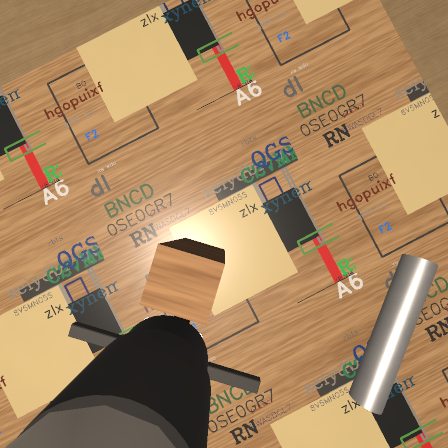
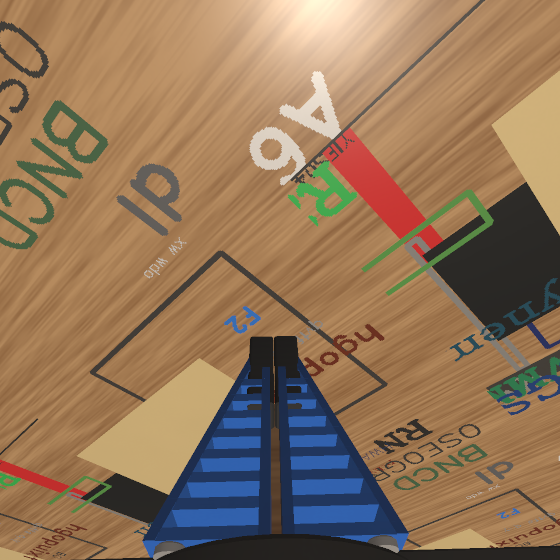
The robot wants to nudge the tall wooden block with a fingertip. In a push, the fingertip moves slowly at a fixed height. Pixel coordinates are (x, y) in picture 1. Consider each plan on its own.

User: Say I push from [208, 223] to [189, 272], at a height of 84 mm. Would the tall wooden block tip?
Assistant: Yes

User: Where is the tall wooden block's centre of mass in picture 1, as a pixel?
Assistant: [193, 269]

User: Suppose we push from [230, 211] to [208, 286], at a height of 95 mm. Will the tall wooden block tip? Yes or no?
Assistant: Yes
